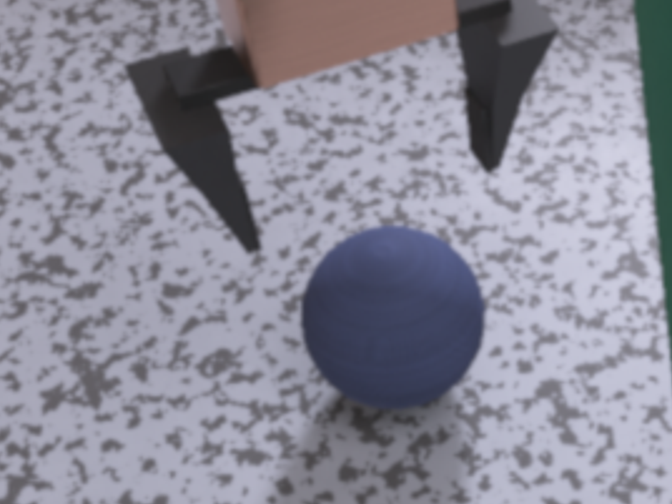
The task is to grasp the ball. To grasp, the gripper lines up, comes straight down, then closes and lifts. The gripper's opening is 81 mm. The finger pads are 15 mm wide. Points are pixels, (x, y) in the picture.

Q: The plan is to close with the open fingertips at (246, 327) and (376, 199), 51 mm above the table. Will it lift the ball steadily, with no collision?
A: No
